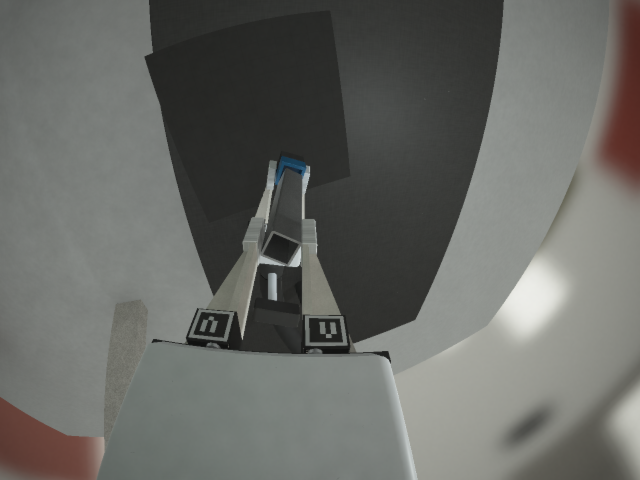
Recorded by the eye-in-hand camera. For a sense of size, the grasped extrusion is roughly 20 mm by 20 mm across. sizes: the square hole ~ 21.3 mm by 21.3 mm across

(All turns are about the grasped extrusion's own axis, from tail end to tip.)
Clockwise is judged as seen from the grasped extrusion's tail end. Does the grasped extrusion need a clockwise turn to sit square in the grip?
no

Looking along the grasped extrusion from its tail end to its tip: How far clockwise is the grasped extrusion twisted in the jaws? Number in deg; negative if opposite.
24.6
